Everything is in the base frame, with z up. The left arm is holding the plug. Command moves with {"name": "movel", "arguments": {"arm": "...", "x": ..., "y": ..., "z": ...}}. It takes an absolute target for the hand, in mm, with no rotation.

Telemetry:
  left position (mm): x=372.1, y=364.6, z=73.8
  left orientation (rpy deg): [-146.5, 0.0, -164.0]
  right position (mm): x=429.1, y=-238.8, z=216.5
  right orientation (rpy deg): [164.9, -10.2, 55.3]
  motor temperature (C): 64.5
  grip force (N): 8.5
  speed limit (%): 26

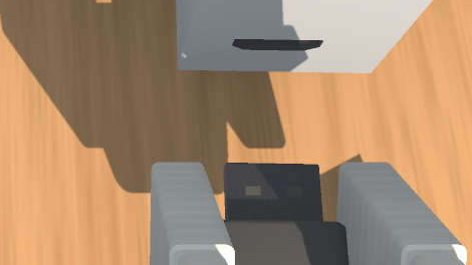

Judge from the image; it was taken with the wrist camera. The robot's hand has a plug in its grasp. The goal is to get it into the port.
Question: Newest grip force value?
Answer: 8.5 N
